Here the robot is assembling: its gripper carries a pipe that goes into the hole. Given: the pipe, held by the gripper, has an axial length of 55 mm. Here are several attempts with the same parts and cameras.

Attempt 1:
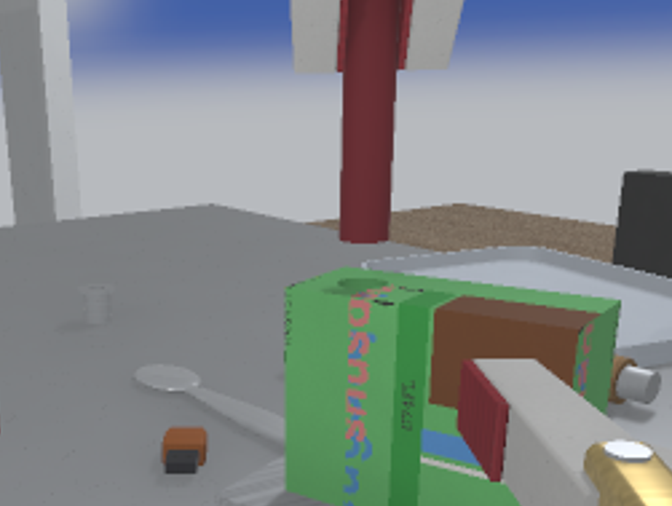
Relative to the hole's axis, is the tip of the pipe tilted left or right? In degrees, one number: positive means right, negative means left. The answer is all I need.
0
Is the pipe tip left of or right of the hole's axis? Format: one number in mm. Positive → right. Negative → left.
0.0
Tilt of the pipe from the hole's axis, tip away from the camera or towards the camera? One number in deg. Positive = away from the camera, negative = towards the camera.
0
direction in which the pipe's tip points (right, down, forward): [0.03, 0.94, 0.34]

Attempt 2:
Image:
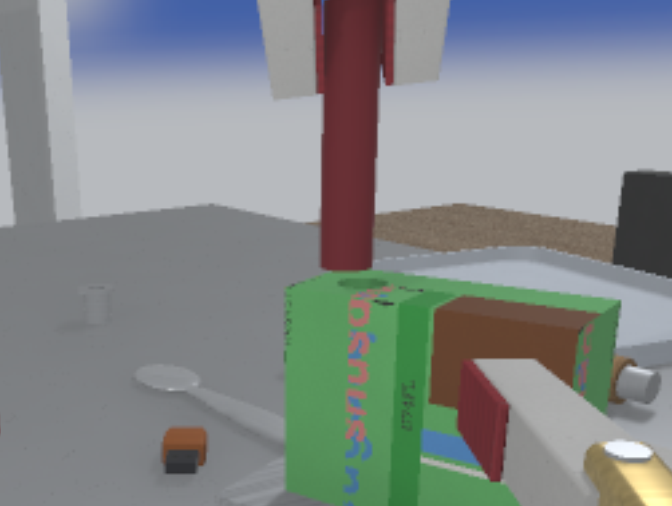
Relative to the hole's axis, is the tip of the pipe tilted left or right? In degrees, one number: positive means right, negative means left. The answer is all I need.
0
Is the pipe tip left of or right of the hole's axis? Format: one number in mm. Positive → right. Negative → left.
-3.9
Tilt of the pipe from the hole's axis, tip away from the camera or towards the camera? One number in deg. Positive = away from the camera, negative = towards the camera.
0
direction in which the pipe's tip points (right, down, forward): [0.03, 0.94, 0.34]

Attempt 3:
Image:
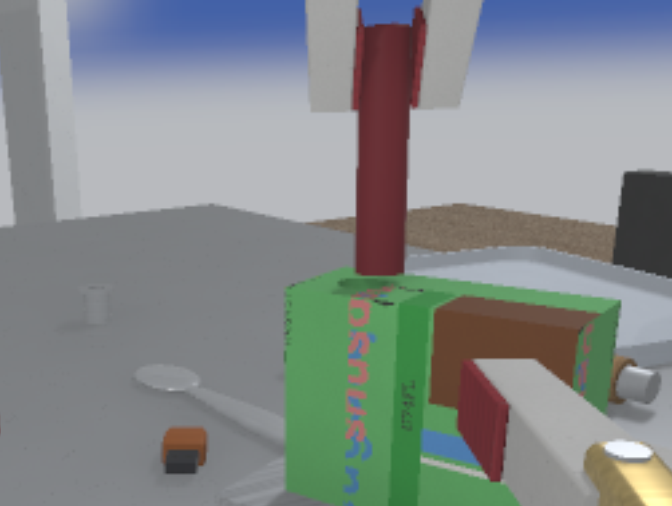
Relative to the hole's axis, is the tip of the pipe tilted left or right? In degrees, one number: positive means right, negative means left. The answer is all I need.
+1
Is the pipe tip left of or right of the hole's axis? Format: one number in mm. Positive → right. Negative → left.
+3.9
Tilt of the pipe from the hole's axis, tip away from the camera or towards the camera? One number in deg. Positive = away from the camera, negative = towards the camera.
-6
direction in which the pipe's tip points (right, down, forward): [0.02, 0.97, 0.23]

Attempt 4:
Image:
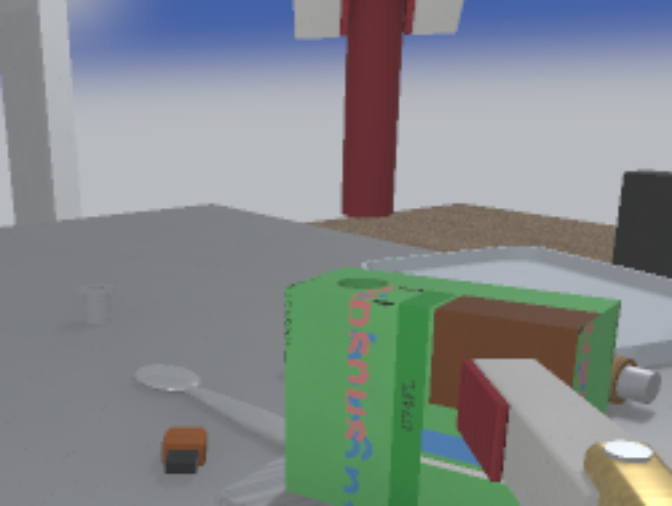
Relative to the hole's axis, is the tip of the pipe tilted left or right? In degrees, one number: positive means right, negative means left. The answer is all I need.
0
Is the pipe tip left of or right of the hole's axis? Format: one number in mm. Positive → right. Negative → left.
+0.5
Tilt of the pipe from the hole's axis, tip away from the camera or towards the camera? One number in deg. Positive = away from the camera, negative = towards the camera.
+3
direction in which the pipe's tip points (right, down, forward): [0.04, 0.92, 0.40]

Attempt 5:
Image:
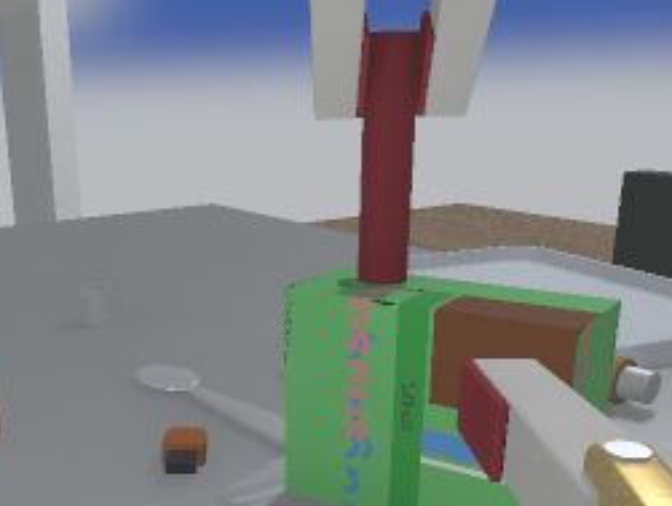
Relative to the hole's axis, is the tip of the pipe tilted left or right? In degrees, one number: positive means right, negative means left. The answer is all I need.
0
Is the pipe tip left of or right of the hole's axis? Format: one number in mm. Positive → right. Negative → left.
+4.5
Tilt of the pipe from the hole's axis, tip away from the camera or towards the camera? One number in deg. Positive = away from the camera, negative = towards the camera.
0
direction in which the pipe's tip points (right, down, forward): [0.03, 0.94, 0.34]

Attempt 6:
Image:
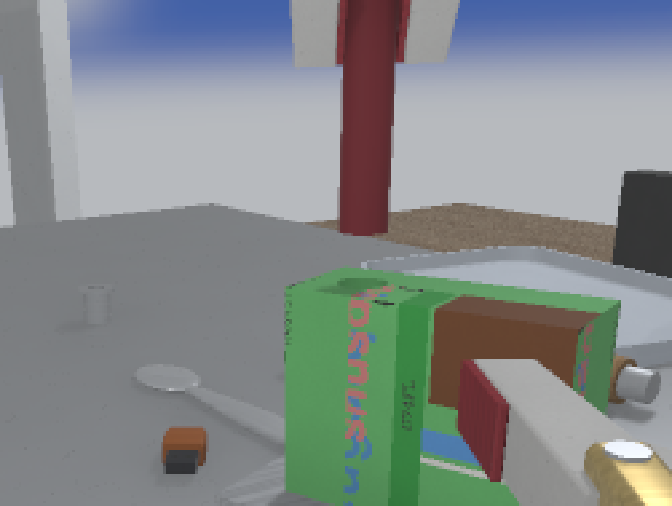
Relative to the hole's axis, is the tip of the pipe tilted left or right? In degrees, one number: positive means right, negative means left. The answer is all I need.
0
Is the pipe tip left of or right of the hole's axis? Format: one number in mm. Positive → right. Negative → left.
-0.3
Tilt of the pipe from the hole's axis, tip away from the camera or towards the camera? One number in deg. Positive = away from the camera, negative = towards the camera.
-1
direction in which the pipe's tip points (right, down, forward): [0.03, 0.95, 0.32]

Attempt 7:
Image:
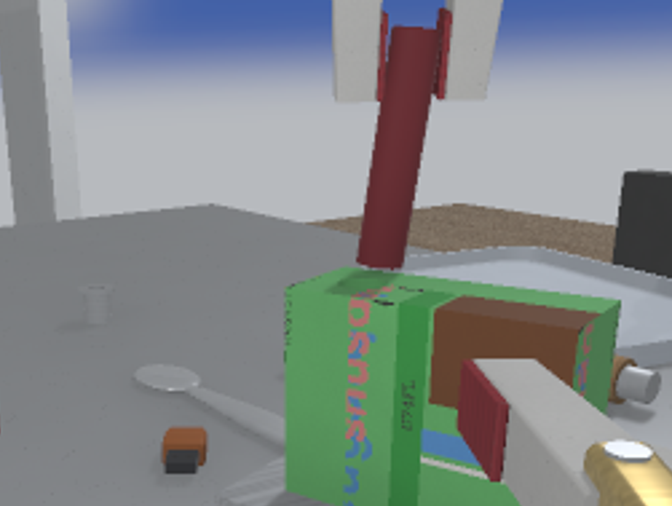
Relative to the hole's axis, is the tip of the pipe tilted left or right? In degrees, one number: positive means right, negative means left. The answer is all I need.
-7
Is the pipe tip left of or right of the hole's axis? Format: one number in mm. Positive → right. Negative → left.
+3.8
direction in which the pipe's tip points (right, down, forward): [-0.08, 0.93, 0.35]

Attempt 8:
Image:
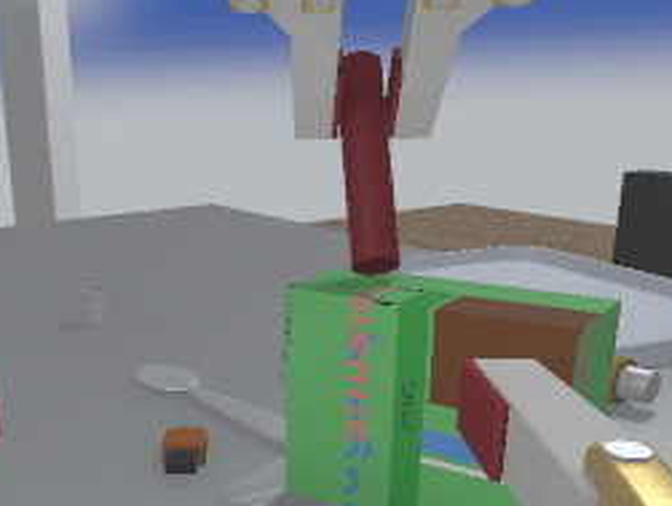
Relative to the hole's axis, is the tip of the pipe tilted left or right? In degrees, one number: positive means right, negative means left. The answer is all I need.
+7
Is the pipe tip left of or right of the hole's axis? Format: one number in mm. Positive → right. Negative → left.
+3.0
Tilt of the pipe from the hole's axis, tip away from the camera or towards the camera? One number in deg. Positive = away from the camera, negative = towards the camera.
-33
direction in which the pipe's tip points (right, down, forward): [0.03, 0.97, -0.23]
